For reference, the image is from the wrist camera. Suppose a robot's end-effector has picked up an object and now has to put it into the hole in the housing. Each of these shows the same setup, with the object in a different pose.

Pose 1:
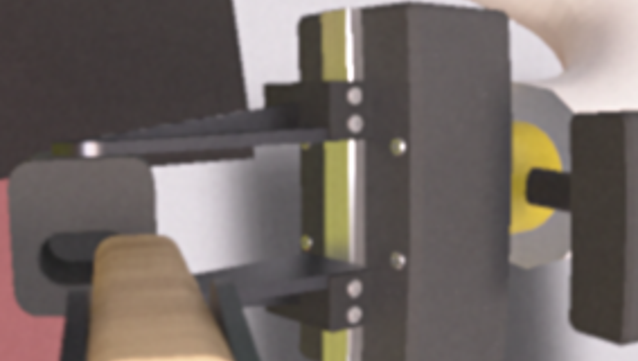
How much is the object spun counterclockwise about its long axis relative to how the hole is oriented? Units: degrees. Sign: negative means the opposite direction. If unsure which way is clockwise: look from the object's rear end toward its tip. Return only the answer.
0
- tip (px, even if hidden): [138, 256]
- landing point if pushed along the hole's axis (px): [138, 255]

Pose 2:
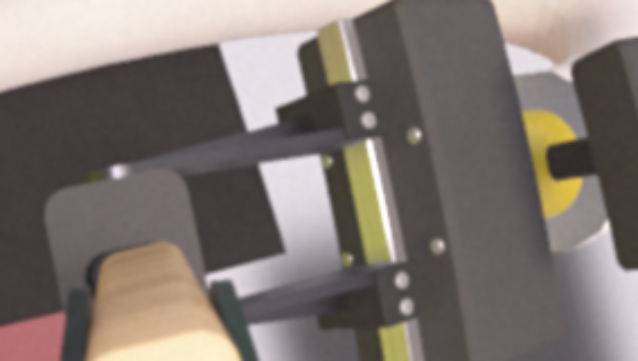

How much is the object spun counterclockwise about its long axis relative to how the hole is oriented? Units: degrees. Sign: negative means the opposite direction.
2
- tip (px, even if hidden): [142, 269]
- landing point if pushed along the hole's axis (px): [142, 268]

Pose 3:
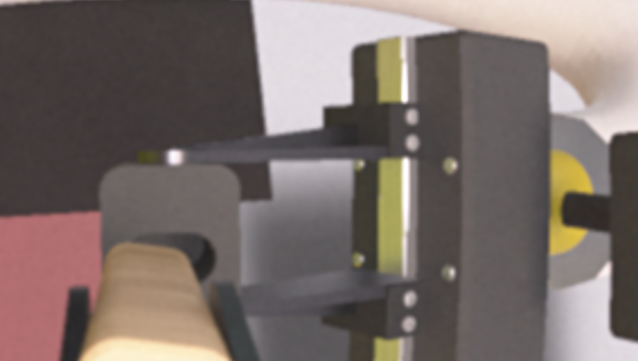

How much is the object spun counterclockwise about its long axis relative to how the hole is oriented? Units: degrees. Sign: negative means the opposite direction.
-9
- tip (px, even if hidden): [147, 267]
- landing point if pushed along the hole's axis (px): [146, 260]
